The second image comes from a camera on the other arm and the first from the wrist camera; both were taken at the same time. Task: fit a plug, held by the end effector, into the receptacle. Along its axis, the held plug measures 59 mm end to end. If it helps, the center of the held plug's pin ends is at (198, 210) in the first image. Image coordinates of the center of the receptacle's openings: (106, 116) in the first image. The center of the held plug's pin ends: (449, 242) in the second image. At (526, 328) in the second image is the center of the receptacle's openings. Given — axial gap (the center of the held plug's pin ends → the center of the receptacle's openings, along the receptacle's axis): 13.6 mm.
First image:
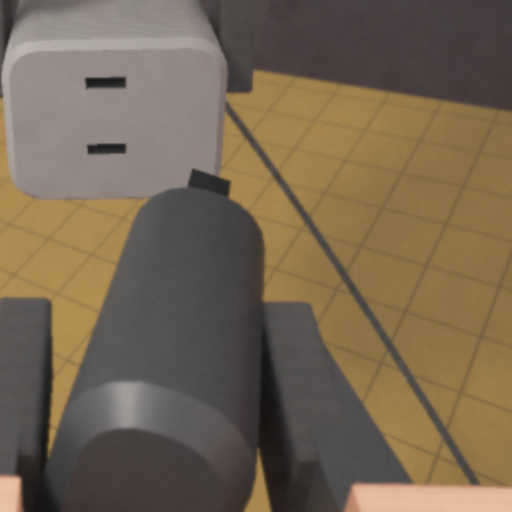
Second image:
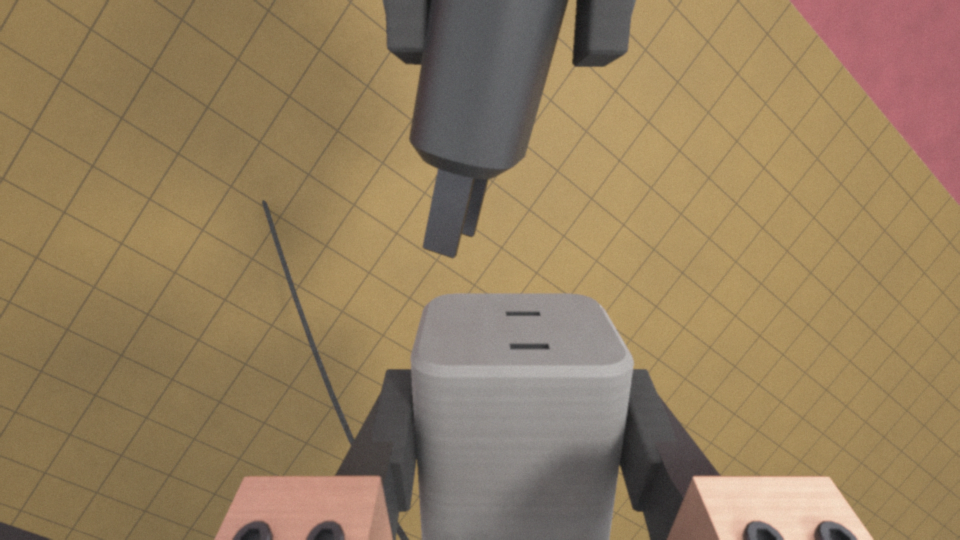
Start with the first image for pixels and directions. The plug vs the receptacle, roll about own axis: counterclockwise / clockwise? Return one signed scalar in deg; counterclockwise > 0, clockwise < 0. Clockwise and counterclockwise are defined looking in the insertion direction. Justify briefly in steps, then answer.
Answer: Across its tip, its midline runs from (179, 204) to (217, 217)
Matched to the receptacle, that would run from (179, 208) to (218, 212)
So it's rolled about 15° clockwise
=> -15
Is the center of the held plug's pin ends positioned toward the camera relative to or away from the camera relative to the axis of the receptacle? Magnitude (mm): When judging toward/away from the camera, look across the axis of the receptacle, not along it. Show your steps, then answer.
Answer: The first image: tip at (198, 210), receptacle at (106, 116)
The second image: tip at (449, 242), receptacle at (526, 328)
Let g be the gap along the axis, d the offset away from the first image's camera, and s the offset to the right in the first image
s ≈ 12.8 mm
In the first image it looks 15.8 mm out along the axis: 0.45 g + 0.89 d - 0.1 s = 15.8
In the second image it looks 16.1 mm out along the axis: 0.88 g + 0.45 d - 0.12 s = 16.1
Solving: g = 13.8 mm, d = 12.2 mm
=> Away, 12.2 mm
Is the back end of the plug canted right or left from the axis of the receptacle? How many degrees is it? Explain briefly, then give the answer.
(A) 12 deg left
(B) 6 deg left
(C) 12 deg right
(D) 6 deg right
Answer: Tip at (198, 210)
50 mm back along its center line: (148, 447)
If it were straight, that would be at (262, 489)
The difference has a component of 107.1 px left
At about 9.92 px/mm, that's 107.1 / 9.92 = 10.8 mm
Its back end leans asin(10.8 / 50) = 12° that way, so its tip points right
=> A
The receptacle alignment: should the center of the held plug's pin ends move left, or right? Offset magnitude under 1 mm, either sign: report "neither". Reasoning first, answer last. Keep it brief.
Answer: Tip at (198, 210), receptacle at (106, 116)
Gap along the axis ≈ 13.6 mm
Pushed straight in, it lands at (188, 167)
Its miss has a component of 74.1 px right
Scale that way ≈ 5.76 px/mm
Offset = 74.1 / 5.76 = 12.9 mm
=> Left
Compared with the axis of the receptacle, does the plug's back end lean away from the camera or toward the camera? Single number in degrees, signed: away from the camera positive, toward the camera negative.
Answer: -7
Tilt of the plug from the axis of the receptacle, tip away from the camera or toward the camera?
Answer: Away
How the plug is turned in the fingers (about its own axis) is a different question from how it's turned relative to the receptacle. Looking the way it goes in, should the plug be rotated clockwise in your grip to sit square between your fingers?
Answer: No
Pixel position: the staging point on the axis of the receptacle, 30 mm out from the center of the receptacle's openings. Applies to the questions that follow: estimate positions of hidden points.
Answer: (111, 217)
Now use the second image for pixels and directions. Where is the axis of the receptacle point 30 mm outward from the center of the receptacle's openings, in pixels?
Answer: (532, 164)
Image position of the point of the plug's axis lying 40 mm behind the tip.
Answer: (500, 15)
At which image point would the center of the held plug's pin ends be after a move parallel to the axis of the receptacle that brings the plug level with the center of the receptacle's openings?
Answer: (451, 305)
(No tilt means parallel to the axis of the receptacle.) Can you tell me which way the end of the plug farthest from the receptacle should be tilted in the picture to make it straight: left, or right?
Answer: Left
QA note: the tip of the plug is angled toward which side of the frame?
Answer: Left
